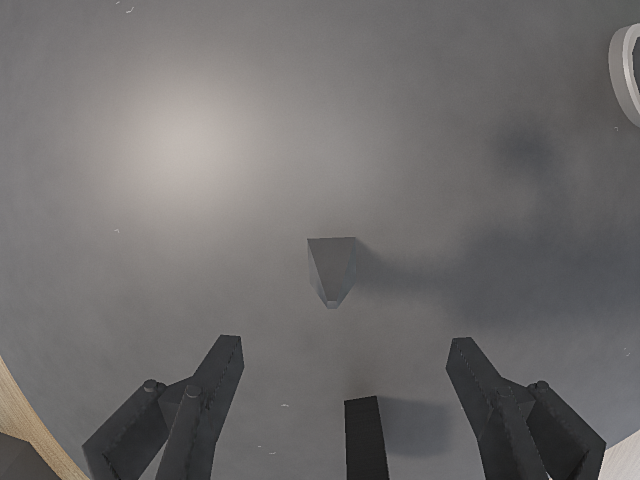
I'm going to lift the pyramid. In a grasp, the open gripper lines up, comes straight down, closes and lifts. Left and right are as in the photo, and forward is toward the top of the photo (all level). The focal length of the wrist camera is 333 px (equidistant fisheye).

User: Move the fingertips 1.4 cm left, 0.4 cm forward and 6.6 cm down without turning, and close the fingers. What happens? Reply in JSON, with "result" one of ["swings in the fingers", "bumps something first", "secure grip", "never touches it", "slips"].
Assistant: {"result": "secure grip"}

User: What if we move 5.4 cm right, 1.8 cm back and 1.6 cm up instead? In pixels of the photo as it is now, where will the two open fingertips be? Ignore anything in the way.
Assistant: [382, 417] and [558, 394]

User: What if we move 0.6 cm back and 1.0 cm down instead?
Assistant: [249, 350] and [439, 351]

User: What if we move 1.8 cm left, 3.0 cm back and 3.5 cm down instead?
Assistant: [231, 357] and [386, 362]

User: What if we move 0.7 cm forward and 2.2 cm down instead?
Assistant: [252, 310] and [437, 312]

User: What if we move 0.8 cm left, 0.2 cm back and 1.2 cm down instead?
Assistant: [231, 338] and [422, 342]

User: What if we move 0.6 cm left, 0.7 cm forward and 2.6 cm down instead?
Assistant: [242, 306] and [421, 309]

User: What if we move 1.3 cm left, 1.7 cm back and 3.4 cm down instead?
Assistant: [237, 339] and [399, 343]

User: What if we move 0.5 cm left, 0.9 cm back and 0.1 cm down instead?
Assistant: [235, 367] and [433, 370]
